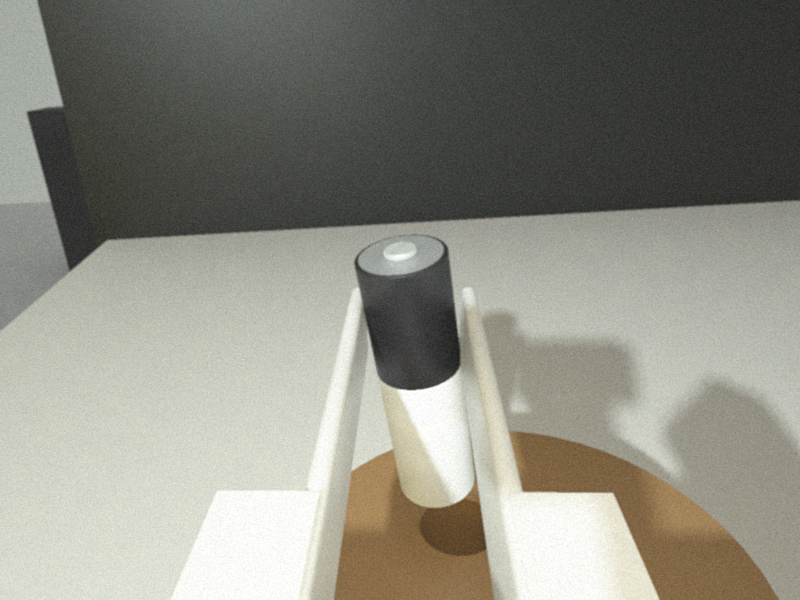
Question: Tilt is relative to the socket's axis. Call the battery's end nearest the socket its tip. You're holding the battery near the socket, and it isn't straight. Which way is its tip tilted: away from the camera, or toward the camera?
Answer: away
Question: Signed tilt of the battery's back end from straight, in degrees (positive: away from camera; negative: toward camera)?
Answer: -7°
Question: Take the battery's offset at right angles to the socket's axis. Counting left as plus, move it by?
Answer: -6.0 mm
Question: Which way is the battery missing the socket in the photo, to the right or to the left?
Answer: It's missing it to the left.
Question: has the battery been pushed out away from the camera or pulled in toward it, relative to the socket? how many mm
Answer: pushed out away from the camera, 3.7 mm
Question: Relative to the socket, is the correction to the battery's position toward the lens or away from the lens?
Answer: Toward the lens
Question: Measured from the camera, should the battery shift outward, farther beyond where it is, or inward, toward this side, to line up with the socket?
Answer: Inward
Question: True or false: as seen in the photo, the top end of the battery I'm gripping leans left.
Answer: True
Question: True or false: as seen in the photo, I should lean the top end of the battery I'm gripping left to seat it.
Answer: False
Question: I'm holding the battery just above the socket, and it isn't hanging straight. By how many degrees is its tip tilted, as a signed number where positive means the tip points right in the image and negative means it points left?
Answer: 6°
